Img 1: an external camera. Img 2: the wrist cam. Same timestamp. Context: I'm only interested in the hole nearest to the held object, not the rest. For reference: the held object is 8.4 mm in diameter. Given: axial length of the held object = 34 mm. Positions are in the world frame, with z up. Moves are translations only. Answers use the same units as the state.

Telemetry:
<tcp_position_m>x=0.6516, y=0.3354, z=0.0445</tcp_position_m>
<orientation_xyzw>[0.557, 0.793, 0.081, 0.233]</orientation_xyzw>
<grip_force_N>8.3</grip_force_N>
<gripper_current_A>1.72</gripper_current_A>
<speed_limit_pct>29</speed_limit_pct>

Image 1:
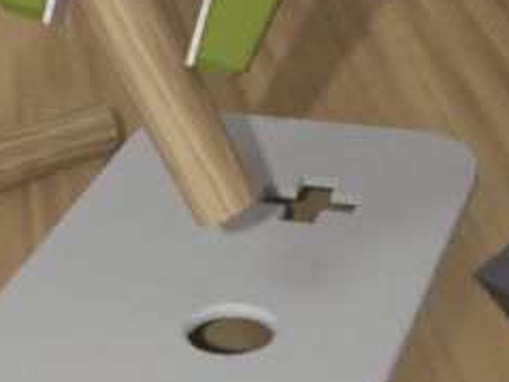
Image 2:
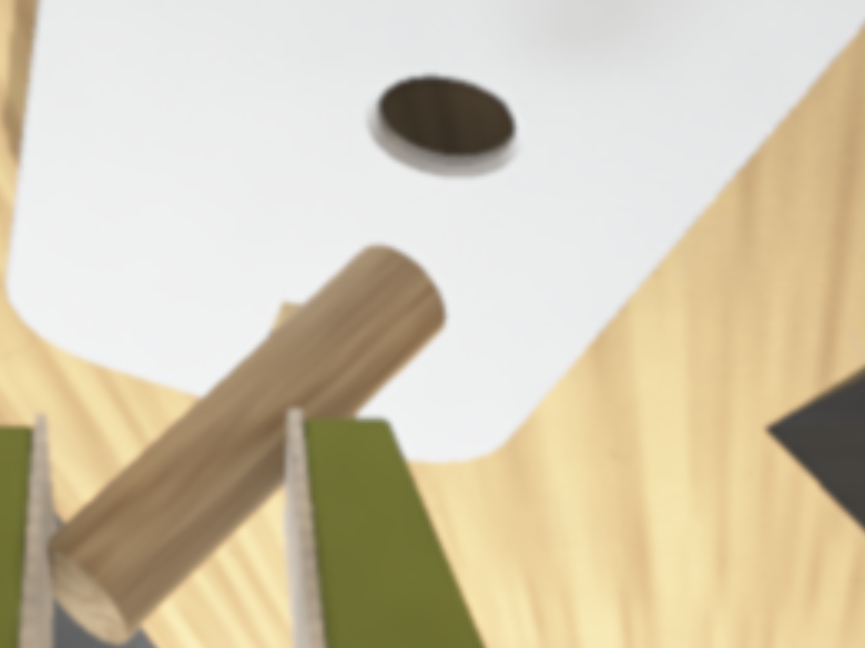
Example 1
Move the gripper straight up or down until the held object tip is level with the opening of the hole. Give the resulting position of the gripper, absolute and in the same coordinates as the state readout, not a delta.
x=0.6516, y=0.3354, z=0.0287
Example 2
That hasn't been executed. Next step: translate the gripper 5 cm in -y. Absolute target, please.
x=0.6516, y=0.2854, z=0.0445
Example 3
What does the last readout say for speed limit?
29%
